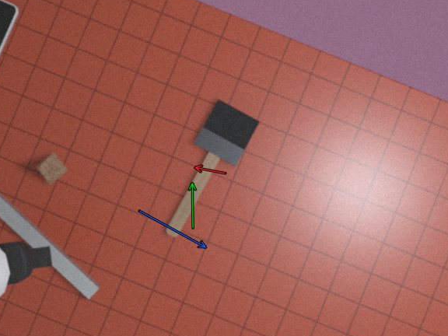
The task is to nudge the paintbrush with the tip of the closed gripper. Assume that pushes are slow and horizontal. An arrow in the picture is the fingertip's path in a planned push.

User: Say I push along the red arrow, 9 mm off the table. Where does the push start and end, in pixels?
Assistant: From [225, 173] to [195, 167]

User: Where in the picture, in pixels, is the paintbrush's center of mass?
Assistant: [214, 154]

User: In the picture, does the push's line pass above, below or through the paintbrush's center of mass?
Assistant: Below it

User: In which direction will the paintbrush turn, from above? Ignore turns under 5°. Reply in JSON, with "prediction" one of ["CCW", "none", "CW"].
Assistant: {"prediction": "CW"}
